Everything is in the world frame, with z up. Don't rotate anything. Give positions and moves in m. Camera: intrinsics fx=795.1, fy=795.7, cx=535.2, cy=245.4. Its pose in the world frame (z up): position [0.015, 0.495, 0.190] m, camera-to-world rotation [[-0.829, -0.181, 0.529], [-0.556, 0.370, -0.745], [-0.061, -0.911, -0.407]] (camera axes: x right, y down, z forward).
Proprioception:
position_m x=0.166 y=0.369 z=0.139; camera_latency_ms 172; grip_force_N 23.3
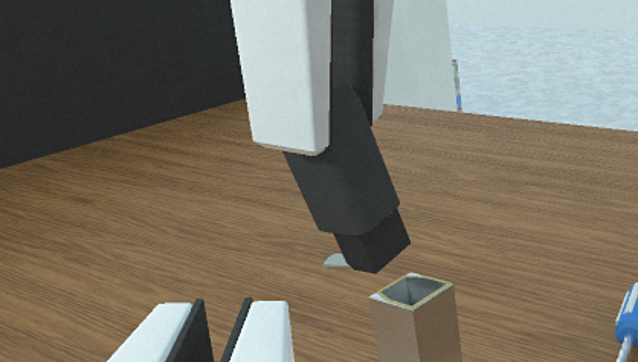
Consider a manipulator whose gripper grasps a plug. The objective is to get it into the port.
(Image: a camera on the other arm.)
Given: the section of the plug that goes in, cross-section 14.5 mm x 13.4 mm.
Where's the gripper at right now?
x=0.166 y=0.369 z=0.139
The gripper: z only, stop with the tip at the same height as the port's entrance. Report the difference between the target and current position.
x=0.000 y=0.000 z=-0.012
